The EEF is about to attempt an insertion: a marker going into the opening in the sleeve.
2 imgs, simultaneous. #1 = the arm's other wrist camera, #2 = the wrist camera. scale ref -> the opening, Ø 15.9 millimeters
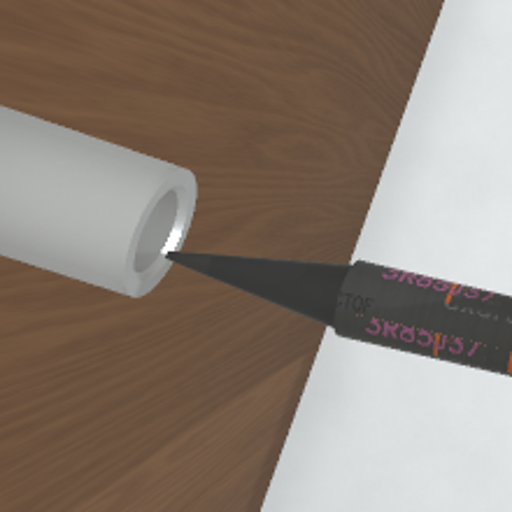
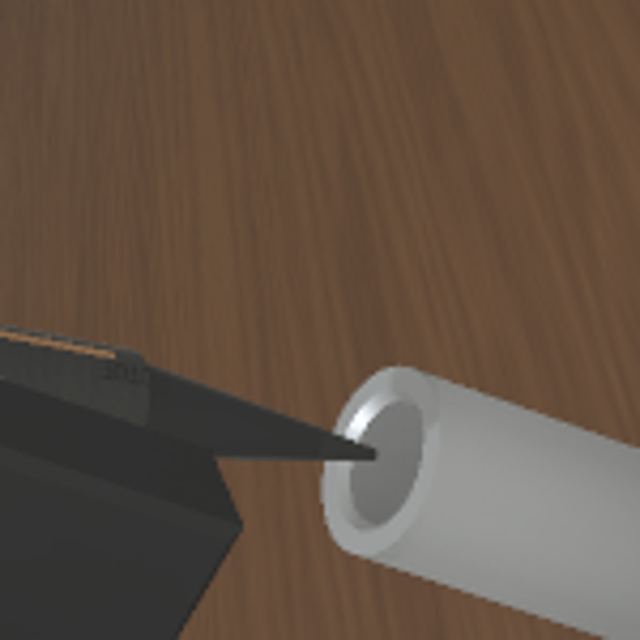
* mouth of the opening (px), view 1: (162, 233)
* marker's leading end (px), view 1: (167, 254)
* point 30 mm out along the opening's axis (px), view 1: (326, 287)
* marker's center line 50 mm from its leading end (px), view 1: (443, 320)
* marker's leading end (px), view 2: (374, 454)
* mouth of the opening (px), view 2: (377, 459)
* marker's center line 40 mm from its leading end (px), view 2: (68, 397)
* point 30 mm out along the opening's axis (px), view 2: (164, 385)
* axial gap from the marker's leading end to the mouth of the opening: 2.9 mm
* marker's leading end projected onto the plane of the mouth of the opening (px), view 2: (394, 461)
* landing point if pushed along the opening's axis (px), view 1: (151, 249)

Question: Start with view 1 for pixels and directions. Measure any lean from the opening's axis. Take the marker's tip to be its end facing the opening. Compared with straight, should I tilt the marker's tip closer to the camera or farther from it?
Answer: Closer to the camera.

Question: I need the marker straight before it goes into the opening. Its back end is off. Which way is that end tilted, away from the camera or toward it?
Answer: Toward the camera.

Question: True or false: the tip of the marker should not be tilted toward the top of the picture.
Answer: False

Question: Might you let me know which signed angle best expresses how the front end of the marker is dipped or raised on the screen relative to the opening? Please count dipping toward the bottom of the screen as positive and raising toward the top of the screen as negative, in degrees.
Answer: +5°

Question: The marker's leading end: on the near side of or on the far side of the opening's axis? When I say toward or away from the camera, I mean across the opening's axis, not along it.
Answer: near side
